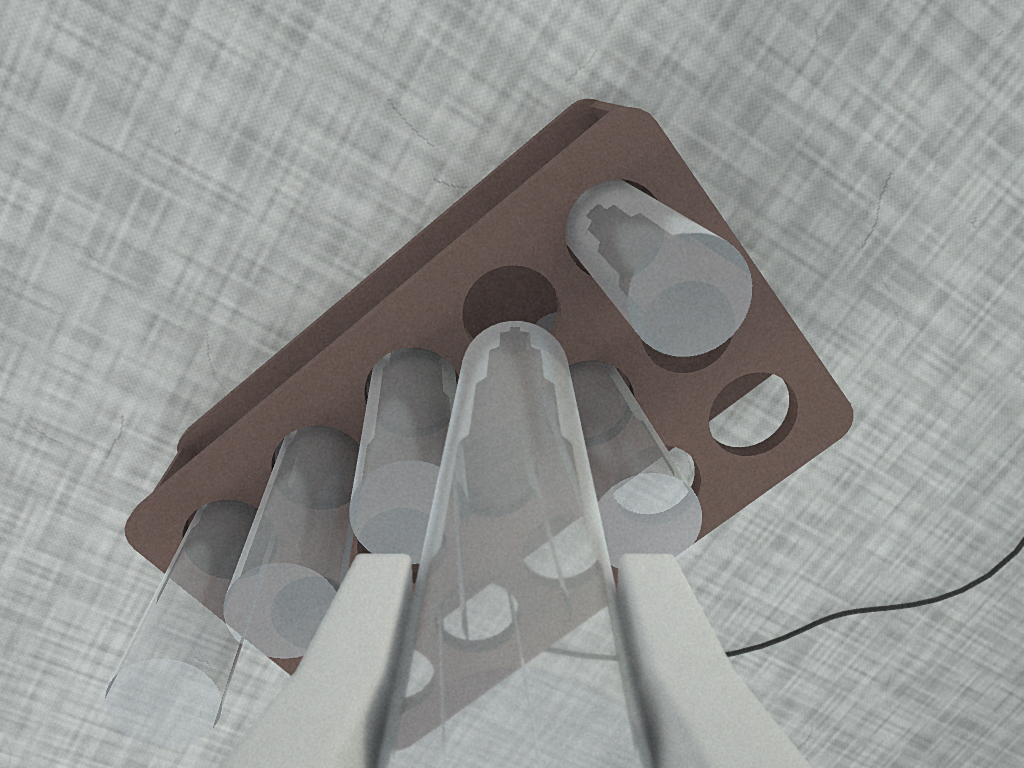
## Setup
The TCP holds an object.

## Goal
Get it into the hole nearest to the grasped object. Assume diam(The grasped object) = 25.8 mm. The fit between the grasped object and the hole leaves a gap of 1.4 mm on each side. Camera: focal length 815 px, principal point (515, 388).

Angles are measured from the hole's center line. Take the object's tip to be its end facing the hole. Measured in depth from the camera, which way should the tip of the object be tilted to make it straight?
Toward the camera

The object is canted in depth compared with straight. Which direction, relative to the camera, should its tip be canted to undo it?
Toward the camera

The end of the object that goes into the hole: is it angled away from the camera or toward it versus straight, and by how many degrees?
Away from the camera, 5°

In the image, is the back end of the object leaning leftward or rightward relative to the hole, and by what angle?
Leftward, 5°

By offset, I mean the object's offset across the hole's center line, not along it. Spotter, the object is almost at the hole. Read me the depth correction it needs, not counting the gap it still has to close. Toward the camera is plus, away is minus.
+1 mm

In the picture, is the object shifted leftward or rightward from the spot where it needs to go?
It's shifted leftward.

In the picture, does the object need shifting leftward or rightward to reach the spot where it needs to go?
It needs shifting rightward.

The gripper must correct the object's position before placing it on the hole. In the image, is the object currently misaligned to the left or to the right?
To the left
